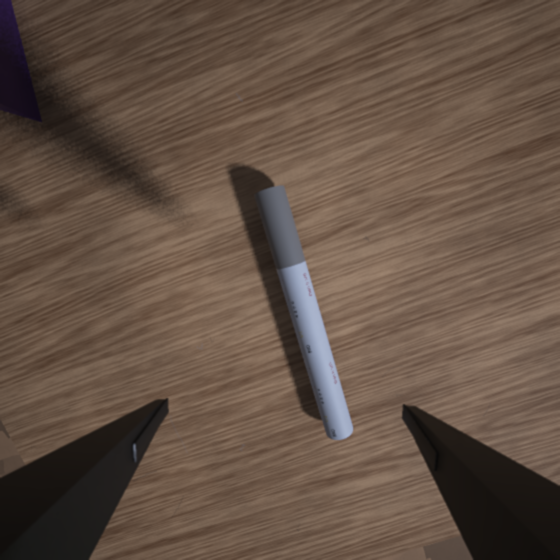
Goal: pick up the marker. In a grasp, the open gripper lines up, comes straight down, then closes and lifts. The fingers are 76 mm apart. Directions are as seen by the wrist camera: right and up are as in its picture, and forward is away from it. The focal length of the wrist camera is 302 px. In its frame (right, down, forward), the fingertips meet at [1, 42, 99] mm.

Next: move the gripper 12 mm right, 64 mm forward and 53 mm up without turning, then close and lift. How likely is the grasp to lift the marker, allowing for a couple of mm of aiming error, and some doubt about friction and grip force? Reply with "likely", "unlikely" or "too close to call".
likely

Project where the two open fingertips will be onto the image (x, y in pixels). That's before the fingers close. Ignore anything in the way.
[234, 258] and [376, 260]

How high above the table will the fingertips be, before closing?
6 mm

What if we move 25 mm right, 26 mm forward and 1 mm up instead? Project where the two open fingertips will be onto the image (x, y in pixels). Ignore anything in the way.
[253, 376] and [438, 381]

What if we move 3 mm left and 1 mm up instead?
[159, 401] and [392, 407]
